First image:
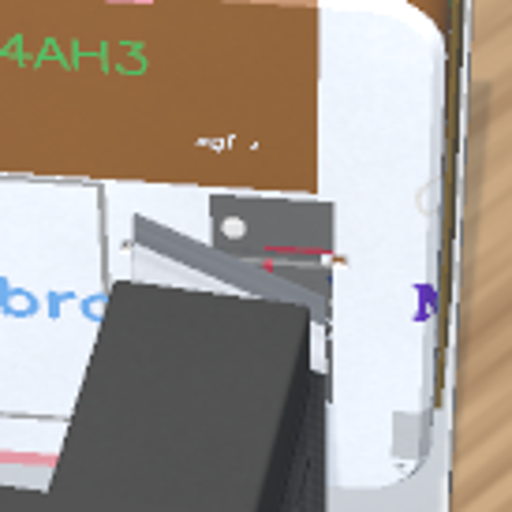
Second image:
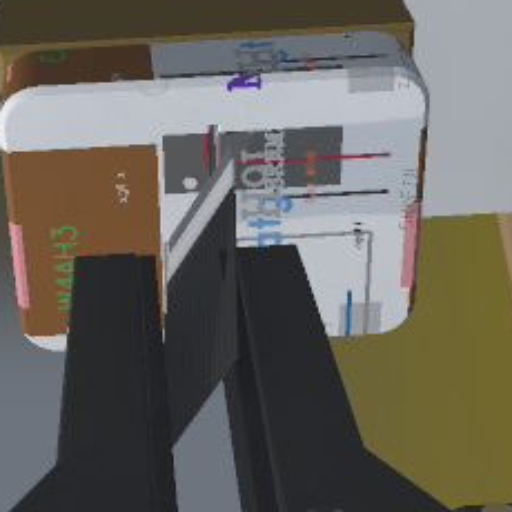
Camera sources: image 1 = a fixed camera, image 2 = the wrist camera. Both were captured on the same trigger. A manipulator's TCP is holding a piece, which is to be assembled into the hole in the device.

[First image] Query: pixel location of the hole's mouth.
(234, 255)

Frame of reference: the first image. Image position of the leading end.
(230, 257)

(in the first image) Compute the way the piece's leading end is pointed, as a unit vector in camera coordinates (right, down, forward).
[-0.03, -0.65, 0.76]

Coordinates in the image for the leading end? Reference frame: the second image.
(201, 192)

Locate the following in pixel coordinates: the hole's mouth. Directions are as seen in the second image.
(215, 180)

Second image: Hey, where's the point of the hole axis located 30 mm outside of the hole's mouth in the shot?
(243, 339)

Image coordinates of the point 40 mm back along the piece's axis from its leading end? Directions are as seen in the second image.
(196, 401)

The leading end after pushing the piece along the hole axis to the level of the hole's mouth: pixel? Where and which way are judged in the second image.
(200, 181)

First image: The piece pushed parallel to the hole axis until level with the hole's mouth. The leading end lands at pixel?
(232, 237)

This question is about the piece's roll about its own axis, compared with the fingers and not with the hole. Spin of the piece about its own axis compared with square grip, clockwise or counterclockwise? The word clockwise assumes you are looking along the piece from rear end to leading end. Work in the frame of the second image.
Clockwise

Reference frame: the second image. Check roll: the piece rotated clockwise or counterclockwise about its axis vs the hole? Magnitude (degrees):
Clockwise, 30°

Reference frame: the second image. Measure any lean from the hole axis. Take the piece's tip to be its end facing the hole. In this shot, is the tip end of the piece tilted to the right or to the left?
It's tilted to the right.

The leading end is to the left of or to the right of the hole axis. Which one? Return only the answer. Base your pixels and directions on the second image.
Left

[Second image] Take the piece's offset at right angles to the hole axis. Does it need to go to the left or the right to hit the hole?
right

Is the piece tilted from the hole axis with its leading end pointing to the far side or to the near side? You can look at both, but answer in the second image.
Far side
